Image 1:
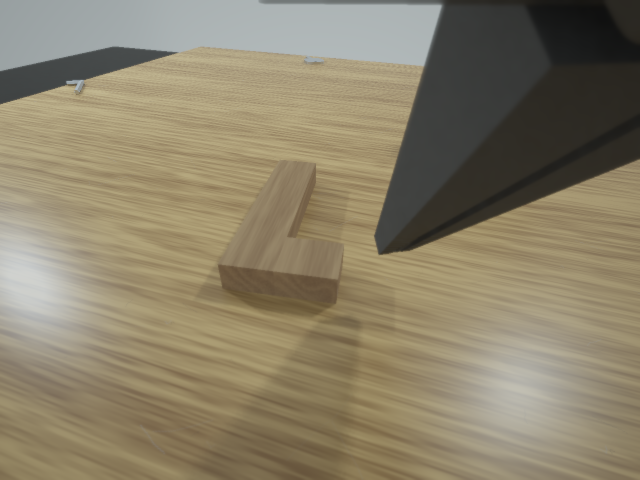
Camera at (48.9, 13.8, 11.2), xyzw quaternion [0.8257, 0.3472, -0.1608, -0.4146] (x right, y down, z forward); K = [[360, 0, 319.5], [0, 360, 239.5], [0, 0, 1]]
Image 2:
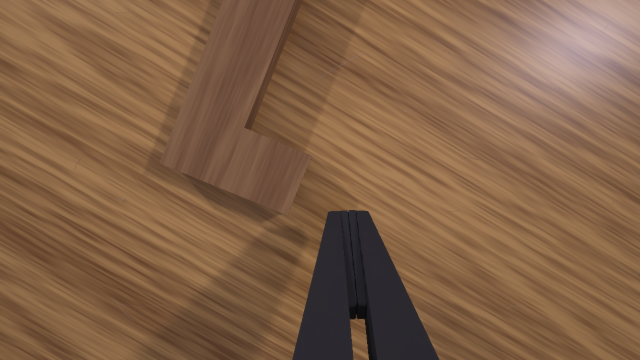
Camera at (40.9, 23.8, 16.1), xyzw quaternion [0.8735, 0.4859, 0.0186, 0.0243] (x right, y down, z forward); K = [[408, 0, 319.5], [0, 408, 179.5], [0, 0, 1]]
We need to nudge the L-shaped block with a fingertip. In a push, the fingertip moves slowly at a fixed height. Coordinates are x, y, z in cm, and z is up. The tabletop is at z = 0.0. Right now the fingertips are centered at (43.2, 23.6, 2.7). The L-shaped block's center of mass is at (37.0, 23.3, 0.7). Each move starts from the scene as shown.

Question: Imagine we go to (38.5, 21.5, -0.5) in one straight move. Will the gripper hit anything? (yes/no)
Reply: yes

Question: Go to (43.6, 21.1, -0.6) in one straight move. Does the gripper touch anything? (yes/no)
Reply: yes

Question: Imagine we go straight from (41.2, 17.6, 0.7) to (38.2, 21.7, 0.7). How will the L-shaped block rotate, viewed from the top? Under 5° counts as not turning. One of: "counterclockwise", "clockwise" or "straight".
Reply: straight

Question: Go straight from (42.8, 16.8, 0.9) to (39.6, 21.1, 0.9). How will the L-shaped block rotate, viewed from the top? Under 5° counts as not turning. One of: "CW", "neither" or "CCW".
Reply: neither

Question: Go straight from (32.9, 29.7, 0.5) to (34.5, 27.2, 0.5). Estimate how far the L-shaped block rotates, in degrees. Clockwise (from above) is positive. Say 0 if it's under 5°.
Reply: 0

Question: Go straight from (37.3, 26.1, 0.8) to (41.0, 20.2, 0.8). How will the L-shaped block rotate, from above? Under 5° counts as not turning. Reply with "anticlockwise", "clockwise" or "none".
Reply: clockwise

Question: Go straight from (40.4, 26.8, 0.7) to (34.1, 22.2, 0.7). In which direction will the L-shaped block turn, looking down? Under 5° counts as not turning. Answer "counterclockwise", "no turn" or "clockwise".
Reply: counterclockwise

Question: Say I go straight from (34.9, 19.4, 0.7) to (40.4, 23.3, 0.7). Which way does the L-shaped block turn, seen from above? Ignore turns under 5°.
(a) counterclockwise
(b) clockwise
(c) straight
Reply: a

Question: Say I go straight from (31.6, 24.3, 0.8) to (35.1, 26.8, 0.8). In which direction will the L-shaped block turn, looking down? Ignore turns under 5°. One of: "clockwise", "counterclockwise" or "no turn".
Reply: clockwise

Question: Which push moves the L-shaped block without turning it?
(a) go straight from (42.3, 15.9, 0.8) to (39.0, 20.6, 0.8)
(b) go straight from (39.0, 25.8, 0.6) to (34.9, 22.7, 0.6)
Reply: (a)

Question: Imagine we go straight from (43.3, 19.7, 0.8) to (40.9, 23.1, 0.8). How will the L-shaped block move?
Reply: It slides, and turns counterclockwise by about 15° (seen from above).

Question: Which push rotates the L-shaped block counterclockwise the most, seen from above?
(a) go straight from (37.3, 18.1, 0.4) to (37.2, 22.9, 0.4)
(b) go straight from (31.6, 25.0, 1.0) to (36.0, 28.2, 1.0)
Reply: (a)
